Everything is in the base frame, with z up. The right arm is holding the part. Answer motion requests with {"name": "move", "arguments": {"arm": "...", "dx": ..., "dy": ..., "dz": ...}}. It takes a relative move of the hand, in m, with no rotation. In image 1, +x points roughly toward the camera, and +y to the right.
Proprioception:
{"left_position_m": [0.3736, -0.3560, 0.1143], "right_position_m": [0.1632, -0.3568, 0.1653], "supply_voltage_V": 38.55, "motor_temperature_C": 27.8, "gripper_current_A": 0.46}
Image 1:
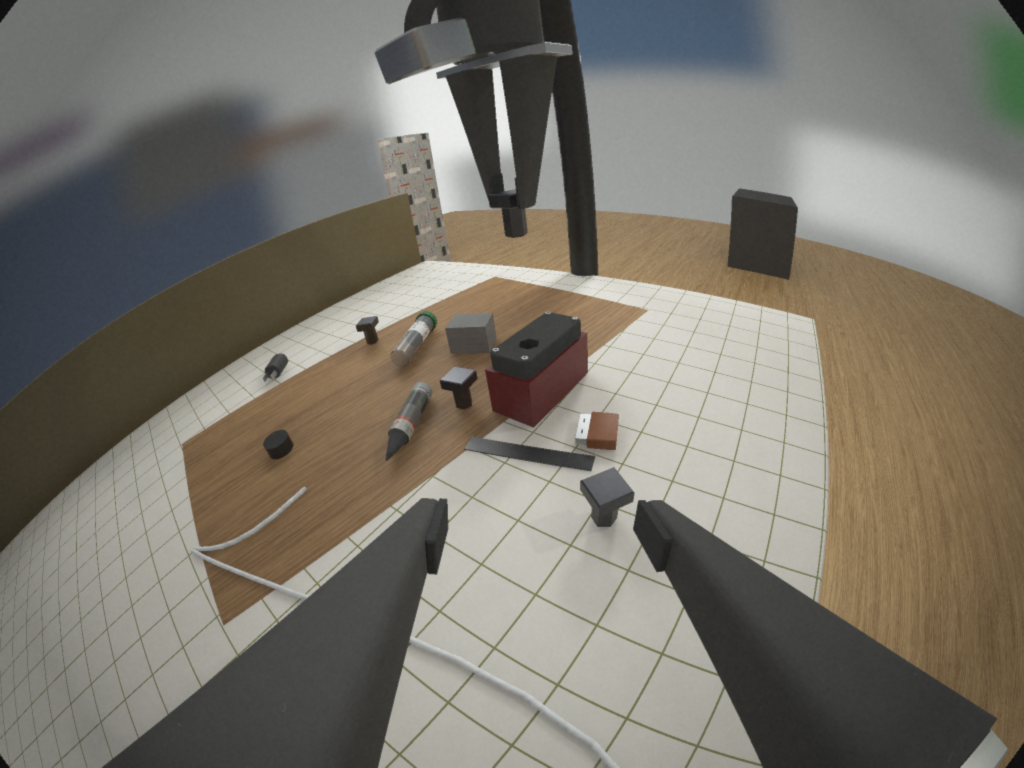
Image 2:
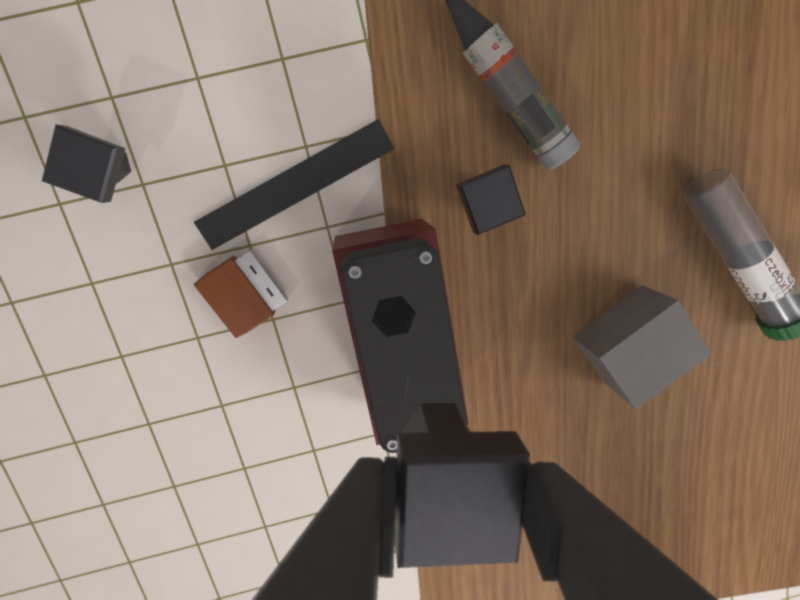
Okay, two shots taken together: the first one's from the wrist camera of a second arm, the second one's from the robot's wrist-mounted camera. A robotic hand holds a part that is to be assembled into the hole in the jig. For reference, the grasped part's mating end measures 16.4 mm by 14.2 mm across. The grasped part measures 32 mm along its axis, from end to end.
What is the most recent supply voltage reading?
38.55 V
